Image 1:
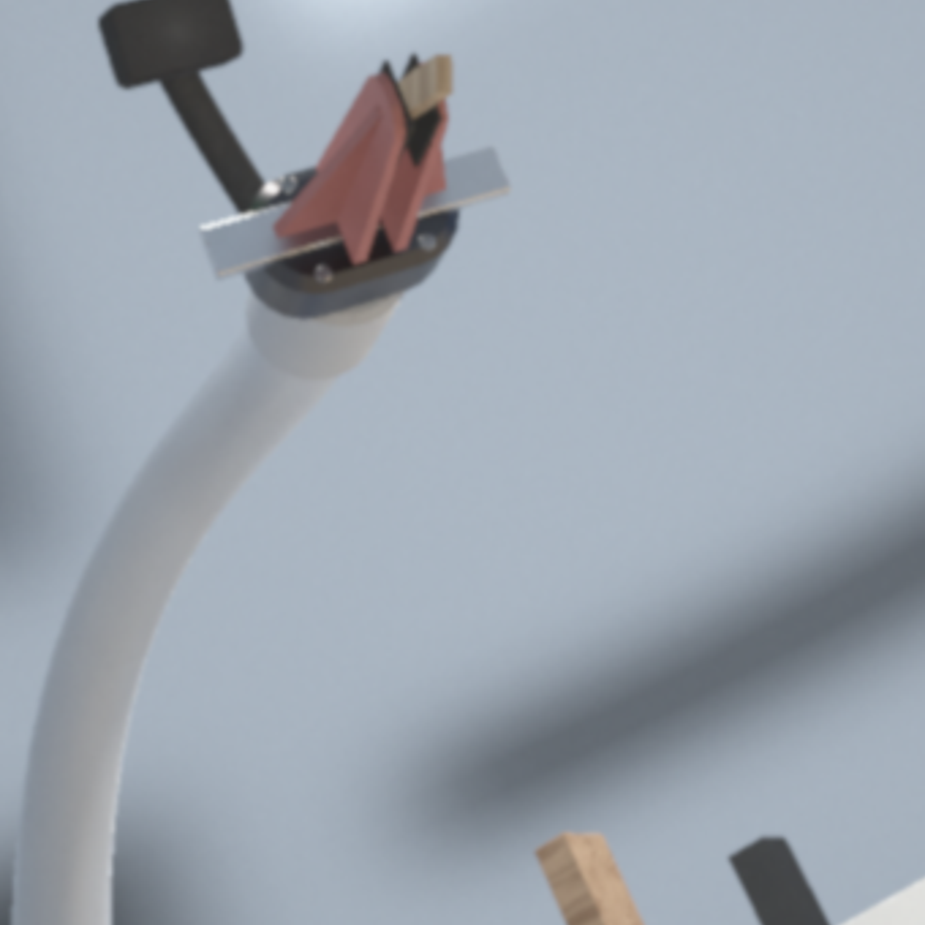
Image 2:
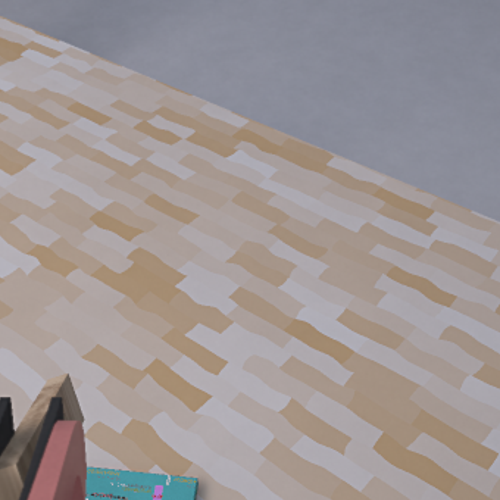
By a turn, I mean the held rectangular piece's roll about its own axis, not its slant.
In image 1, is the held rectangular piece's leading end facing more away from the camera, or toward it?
Toward
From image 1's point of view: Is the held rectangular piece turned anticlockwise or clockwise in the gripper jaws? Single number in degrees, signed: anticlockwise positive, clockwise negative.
-18
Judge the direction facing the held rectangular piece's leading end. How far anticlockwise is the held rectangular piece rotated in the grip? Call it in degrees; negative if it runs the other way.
-18
